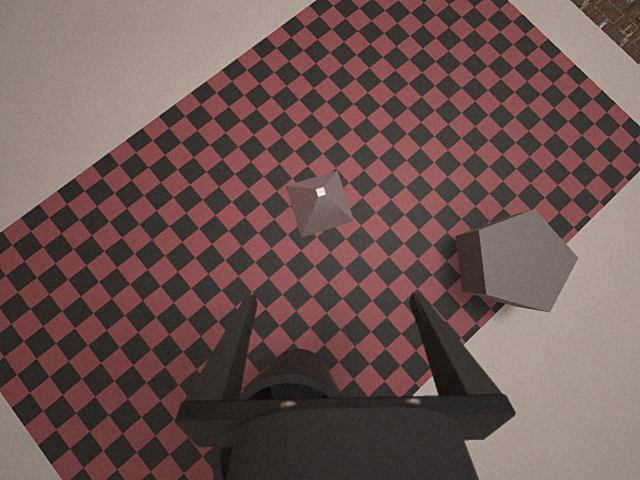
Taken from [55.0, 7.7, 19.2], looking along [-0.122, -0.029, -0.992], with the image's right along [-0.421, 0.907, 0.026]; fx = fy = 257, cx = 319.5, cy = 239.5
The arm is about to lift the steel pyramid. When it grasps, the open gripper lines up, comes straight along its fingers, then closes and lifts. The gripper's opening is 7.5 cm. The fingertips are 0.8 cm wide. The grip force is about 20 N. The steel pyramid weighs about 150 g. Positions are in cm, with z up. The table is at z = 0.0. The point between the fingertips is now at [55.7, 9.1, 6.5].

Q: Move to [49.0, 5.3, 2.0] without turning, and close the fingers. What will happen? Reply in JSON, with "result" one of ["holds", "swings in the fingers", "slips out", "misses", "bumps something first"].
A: {"result": "slips out"}

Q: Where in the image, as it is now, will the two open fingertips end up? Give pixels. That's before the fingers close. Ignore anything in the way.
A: [264, 179] and [372, 179]

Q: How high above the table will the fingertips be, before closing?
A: 2.0 cm

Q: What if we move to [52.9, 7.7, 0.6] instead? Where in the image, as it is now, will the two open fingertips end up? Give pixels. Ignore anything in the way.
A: [274, 246] and [377, 245]

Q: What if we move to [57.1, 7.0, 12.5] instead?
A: [101, 340] and [402, 335]

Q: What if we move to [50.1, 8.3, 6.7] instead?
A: [292, 189] and [439, 189]

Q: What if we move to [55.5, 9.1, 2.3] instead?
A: [271, 289] and [387, 288]

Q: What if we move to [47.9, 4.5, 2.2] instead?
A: [261, 159] and [370, 159]

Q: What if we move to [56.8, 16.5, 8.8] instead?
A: [406, 416] and [598, 411]
